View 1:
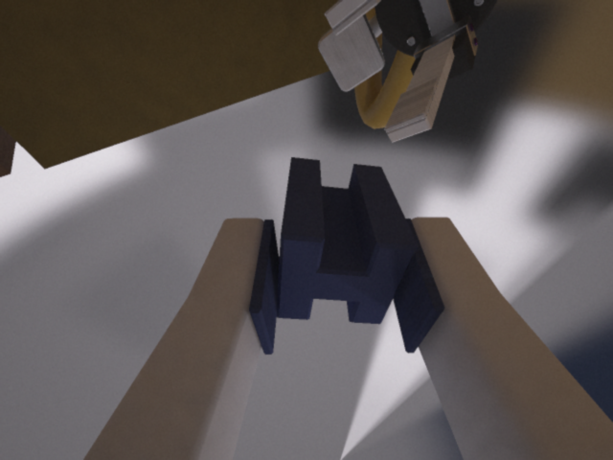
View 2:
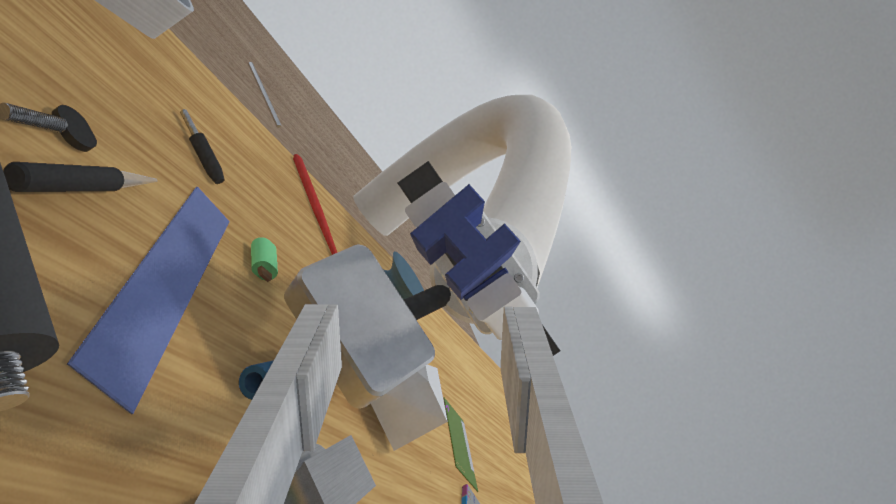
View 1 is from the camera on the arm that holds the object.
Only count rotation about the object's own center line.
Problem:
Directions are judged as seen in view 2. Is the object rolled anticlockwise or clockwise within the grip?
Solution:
anticlockwise
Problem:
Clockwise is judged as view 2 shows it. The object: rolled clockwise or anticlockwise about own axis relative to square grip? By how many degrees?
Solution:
anticlockwise, 6.8 deg
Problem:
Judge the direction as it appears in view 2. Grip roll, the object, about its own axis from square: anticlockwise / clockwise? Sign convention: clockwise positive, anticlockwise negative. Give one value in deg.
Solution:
-6.8
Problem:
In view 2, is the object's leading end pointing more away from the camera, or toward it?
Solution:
toward
